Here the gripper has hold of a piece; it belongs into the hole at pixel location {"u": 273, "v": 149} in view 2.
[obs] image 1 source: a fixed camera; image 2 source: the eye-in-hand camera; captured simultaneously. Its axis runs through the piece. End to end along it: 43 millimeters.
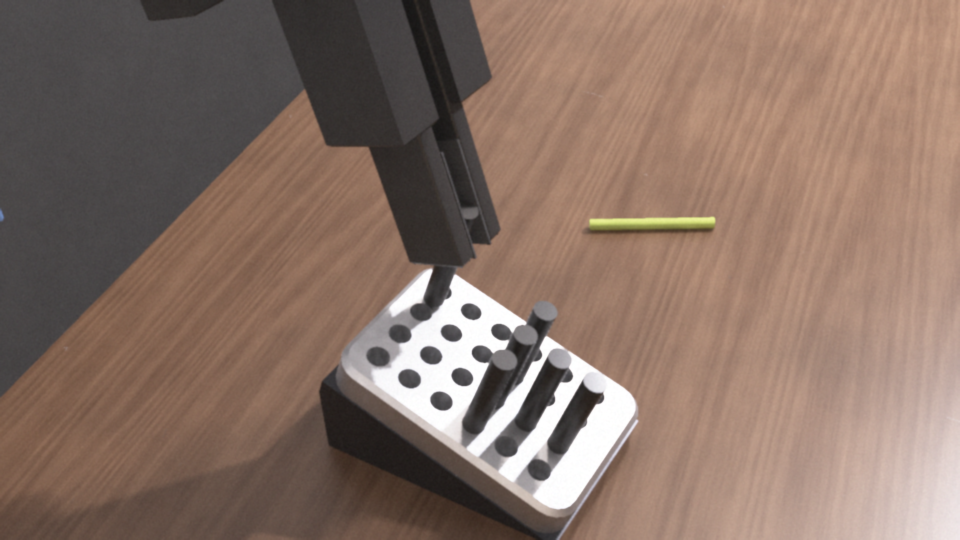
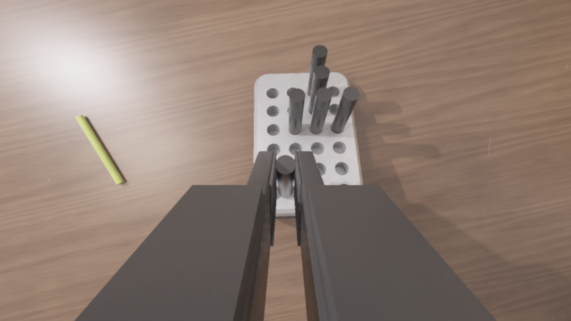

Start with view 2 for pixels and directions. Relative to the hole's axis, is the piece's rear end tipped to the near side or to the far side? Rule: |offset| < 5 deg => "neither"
neither
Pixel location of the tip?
(285, 191)
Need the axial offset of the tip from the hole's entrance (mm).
1.7 mm
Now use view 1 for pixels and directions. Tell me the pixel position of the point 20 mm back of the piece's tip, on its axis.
(448, 259)
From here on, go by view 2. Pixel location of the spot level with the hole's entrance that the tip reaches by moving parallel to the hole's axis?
(285, 192)
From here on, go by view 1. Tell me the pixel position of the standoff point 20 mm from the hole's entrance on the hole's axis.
(518, 294)
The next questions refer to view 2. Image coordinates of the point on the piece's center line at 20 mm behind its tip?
(285, 181)
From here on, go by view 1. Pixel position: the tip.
(433, 298)
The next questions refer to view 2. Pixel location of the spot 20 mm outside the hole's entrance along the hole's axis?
(271, 134)
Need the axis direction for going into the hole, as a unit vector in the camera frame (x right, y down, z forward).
[0.00, 0.34, 0.94]
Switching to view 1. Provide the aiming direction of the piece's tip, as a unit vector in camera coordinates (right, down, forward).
[-0.26, 0.63, 0.73]
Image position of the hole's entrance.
(501, 332)
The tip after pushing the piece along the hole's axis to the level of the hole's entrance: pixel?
(432, 301)
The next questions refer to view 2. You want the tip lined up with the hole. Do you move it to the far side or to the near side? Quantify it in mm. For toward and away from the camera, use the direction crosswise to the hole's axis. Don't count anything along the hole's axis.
Far side, 24.4 mm
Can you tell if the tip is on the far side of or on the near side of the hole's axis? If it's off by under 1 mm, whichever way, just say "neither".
Near side
